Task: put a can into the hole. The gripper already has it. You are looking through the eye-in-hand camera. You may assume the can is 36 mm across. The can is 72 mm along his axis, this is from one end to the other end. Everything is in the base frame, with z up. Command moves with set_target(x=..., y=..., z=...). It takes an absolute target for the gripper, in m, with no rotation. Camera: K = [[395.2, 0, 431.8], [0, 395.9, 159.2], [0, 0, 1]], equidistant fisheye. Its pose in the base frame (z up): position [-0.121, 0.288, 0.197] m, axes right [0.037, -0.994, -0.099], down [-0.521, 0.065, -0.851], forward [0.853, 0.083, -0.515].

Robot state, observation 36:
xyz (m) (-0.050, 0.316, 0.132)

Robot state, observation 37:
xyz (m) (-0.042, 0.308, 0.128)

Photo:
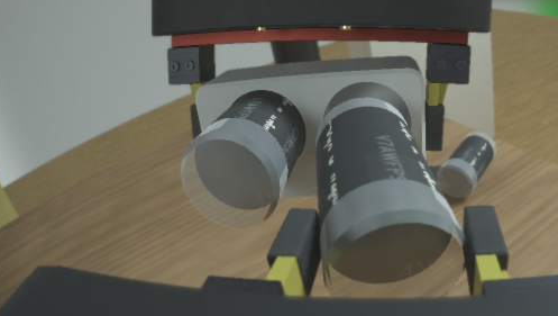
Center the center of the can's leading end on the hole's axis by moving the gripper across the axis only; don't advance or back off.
set_target(x=-0.042, y=0.307, z=0.129)

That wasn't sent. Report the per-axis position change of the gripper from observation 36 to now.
(0.008, -0.008, -0.004)

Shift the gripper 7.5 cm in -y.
set_target(x=-0.042, y=0.233, z=0.128)
